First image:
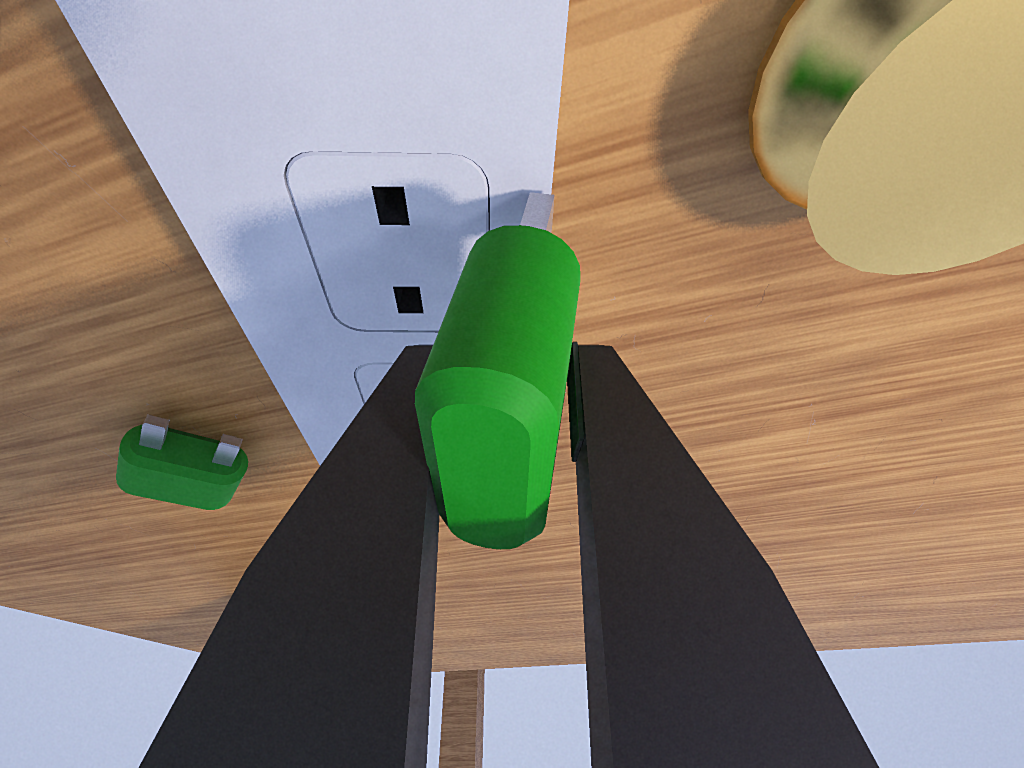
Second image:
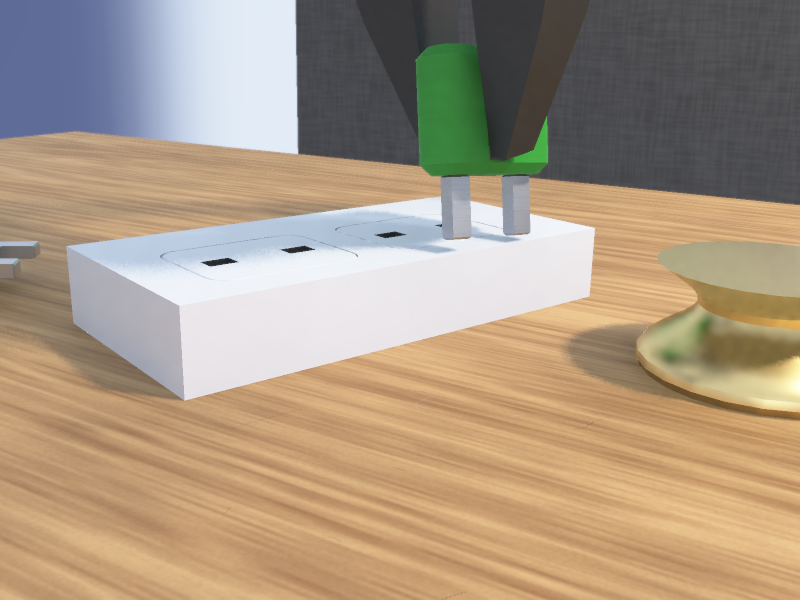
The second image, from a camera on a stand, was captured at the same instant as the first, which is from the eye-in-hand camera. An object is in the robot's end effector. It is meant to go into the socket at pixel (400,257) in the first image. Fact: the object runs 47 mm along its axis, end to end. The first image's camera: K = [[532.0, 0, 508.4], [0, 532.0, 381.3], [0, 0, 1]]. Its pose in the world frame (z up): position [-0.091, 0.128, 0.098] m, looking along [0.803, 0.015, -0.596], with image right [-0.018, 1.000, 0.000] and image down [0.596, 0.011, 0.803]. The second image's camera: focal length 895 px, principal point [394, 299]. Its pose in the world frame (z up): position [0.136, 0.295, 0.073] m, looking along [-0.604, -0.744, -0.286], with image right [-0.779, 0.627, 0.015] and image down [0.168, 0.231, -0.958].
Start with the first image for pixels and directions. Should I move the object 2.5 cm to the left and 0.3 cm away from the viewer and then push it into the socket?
Not yet. Swing the object's tail end 11° to the right and 3° away from the viewer, pivoting on its leading end. Then make that move, and guide it straight in.
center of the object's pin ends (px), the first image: [538, 264]
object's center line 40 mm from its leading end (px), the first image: [494, 444]
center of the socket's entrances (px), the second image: [421, 229]
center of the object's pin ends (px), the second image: [488, 236]
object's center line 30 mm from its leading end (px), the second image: [484, 119]
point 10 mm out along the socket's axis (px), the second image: [421, 194]
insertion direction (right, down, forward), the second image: [-0.01, 0.96, 0.29]
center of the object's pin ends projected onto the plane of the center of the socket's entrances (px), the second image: [487, 246]
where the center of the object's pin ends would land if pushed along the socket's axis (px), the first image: [537, 255]

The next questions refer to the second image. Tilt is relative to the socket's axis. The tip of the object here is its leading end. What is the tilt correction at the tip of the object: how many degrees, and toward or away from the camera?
11° away from the camera

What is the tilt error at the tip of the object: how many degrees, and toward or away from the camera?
11° toward the camera
